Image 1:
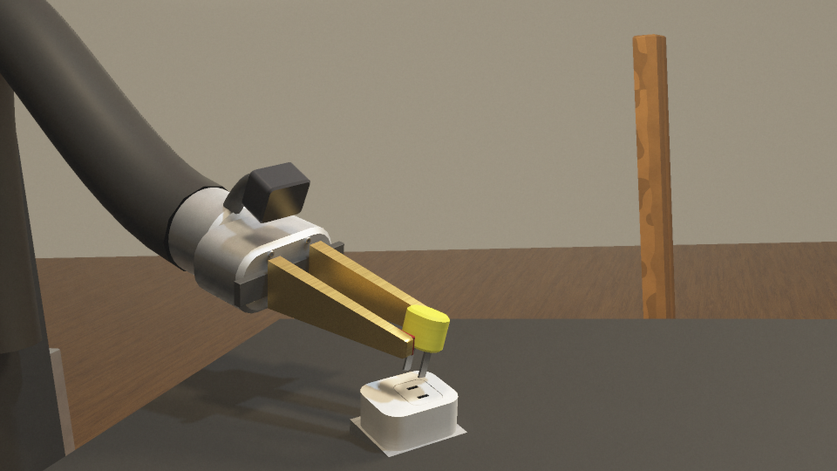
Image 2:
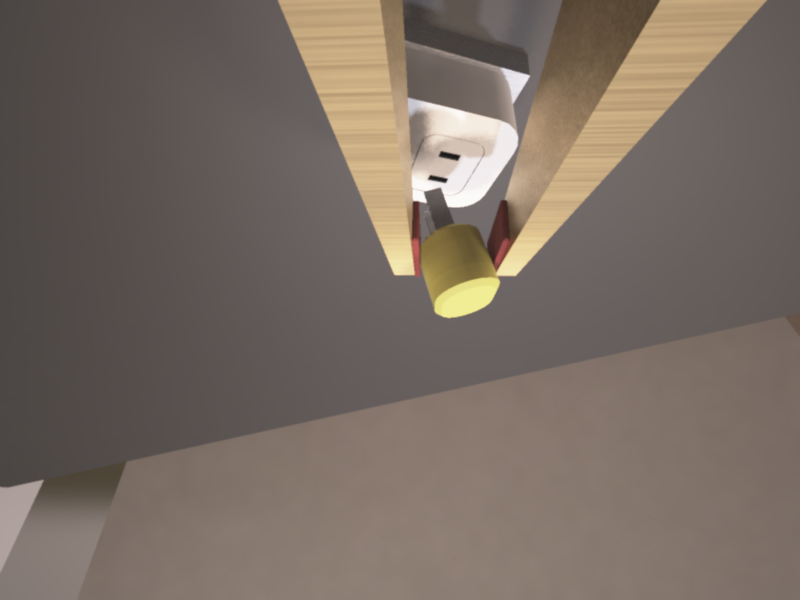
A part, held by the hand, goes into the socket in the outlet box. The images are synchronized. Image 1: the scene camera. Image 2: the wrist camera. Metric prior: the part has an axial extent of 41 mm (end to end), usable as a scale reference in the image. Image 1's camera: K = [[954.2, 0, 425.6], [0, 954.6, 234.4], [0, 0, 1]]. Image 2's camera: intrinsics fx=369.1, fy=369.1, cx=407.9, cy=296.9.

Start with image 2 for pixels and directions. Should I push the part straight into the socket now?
No. Tilt the part's tail end 15 degrees to the left and 3 degrees toward the viewer, pivoting on its tip. Roll it 18 degrees clockwise, as seen from its tail end. Move the part 4.8 mm to the right. Then slide it straight in.
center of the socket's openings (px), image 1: (417, 392)
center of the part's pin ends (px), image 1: (413, 373)
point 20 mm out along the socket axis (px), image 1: (418, 364)
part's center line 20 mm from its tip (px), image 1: (421, 343)
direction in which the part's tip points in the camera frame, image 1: [-0.23, 0.96, 0.16]
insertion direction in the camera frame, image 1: [-0.03, 0.94, 0.34]
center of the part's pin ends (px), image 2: (431, 200)
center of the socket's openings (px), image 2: (443, 168)
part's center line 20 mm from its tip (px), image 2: (448, 247)
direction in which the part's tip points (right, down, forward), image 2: [-0.26, -0.90, 0.35]
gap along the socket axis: 15.0 mm
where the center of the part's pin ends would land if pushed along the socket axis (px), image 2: (430, 168)
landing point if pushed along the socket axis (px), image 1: (413, 394)
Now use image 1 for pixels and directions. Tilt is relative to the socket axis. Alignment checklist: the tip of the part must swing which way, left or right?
right
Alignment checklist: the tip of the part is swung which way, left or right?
left
